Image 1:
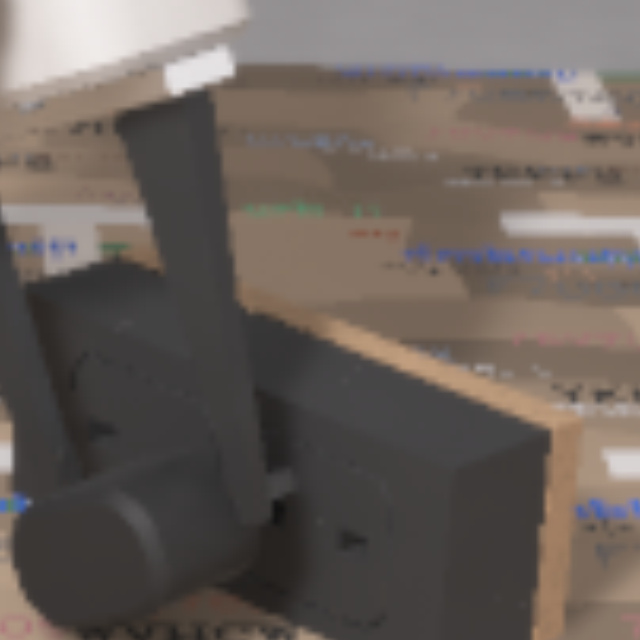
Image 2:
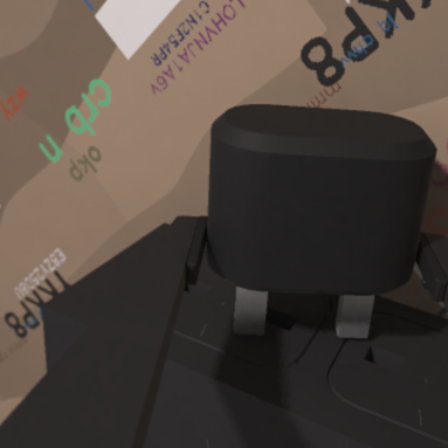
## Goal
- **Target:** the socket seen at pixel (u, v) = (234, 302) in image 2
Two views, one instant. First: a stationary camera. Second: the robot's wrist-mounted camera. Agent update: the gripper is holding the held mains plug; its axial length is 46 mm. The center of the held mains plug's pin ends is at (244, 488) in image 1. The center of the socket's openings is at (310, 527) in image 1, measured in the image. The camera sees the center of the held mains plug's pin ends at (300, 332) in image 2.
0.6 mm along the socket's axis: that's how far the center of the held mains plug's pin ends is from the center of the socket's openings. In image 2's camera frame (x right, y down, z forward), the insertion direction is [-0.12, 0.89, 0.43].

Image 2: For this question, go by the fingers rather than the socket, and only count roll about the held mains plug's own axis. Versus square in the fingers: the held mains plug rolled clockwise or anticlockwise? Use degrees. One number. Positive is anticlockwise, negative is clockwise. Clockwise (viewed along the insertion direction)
+2.7

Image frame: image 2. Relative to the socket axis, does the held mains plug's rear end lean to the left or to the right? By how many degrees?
left, 2.0°

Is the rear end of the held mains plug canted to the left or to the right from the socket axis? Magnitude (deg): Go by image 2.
left, 2.0°

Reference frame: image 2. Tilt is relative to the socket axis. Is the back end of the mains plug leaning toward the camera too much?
No

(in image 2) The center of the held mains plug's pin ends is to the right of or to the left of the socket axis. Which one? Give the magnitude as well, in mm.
right, 15 mm

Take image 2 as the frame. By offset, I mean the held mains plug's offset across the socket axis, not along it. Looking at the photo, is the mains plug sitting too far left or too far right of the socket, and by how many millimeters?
Too far right, 15 mm

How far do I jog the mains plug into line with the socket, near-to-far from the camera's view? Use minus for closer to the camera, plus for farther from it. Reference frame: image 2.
+8 mm

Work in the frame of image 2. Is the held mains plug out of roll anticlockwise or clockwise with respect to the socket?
anticlockwise

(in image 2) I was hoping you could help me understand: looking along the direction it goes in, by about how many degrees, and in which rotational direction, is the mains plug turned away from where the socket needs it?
27.2° counterclockwise
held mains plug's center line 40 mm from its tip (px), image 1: (103, 554)
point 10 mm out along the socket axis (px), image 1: (274, 542)
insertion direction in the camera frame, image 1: [0.67, -0.28, 0.69]
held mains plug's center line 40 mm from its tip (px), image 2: (321, 155)
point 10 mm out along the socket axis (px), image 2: (238, 265)
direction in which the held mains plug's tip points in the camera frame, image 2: [-0.08, 0.91, 0.40]
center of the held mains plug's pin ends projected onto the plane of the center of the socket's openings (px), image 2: (299, 334)
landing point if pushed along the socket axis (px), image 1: (247, 487)

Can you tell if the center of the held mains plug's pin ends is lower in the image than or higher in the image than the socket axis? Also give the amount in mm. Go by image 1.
higher, 12 mm
